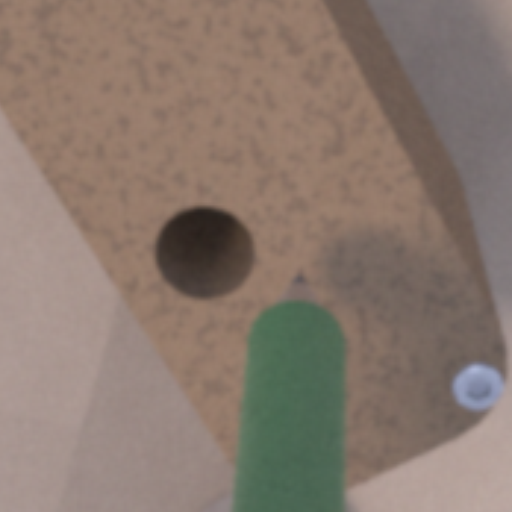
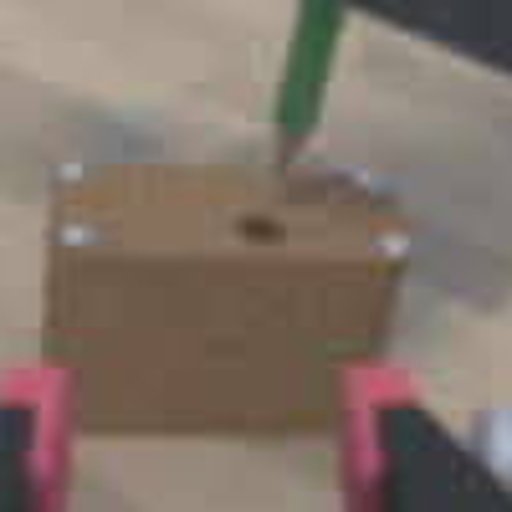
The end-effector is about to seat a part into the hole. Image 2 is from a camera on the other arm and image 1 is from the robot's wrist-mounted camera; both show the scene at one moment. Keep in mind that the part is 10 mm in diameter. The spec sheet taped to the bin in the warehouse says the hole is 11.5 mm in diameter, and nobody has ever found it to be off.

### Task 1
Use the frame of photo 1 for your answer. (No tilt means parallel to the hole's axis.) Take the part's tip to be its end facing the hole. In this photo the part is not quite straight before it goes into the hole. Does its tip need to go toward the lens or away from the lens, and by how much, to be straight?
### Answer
Away from the lens, 4°
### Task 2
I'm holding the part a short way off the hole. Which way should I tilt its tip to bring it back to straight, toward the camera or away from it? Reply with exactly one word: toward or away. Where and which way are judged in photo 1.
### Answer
away
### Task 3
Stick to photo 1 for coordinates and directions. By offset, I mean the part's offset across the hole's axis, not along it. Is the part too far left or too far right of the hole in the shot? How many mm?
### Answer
Right, 10.6 mm
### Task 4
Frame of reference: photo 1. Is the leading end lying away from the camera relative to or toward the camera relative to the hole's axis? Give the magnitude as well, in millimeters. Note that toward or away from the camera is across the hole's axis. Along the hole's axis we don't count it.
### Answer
1.0 mm toward
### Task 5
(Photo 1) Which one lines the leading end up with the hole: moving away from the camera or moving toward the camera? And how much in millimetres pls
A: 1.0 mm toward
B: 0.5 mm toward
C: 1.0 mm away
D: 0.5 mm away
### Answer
C
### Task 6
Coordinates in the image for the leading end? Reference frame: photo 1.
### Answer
(299, 279)
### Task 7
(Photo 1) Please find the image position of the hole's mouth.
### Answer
(204, 253)
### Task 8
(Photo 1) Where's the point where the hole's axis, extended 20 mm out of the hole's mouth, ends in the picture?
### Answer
(197, 326)
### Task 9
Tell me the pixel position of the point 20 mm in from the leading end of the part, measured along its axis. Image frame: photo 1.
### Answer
(294, 372)
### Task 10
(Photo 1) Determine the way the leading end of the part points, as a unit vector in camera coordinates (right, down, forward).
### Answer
[0.03, -0.52, 0.86]
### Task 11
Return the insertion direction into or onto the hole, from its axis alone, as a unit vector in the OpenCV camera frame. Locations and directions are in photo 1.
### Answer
[0.00, -0.45, 0.89]
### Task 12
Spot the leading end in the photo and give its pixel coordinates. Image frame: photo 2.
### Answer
(280, 173)
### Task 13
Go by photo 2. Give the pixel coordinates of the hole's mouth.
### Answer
(261, 229)
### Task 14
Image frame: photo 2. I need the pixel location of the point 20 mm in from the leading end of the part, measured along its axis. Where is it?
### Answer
(299, 100)
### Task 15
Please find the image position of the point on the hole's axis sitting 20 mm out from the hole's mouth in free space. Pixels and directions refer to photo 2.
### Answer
(274, 153)
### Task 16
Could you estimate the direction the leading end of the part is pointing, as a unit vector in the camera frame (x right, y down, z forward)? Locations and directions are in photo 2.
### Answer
[-0.17, 0.79, 0.58]
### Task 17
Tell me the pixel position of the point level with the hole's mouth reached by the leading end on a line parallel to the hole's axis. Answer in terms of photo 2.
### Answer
(274, 206)
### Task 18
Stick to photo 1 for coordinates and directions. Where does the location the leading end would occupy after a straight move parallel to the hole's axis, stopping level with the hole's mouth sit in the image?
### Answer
(298, 248)
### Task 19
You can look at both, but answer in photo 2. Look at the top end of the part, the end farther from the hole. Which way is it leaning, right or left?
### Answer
Right
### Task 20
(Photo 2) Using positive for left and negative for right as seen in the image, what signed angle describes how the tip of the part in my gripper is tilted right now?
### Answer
4°
